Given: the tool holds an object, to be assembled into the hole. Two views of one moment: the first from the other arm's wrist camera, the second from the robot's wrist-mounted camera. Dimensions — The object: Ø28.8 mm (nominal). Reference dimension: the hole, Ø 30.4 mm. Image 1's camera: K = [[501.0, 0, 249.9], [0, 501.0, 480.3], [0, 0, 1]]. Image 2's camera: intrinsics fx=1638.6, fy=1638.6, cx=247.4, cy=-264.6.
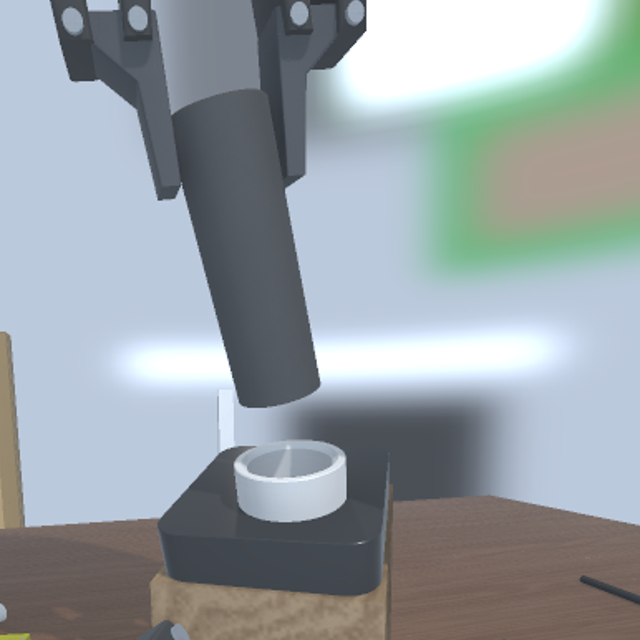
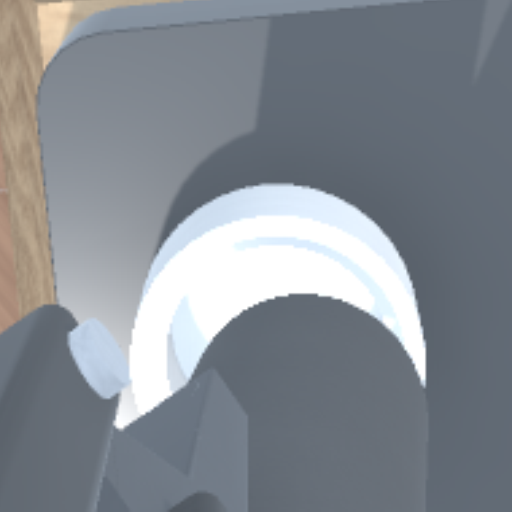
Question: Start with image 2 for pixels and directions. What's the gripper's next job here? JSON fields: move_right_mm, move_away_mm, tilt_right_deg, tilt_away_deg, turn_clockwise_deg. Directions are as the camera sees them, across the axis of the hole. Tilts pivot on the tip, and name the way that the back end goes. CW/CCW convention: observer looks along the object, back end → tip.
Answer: {"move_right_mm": -3.7, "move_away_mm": 3.0, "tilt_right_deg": 5, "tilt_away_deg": 6, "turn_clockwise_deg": 0}
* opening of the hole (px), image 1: x=289, y=458
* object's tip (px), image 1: x=279, y=391
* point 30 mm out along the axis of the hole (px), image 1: x=282, y=373
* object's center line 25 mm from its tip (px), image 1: x=262, y=318
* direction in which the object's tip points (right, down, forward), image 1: [0.24, 0.87, 0.43]
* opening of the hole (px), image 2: x=277, y=363
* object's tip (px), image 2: x=307, y=416
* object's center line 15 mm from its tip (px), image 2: x=295, y=460
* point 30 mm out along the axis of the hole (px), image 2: x=275, y=469
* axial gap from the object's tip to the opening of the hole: 23.0 mm
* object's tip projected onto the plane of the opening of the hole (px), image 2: x=305, y=341
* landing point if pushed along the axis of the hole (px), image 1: x=284, y=454
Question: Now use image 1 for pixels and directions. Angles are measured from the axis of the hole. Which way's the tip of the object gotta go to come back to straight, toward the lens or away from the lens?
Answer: Toward
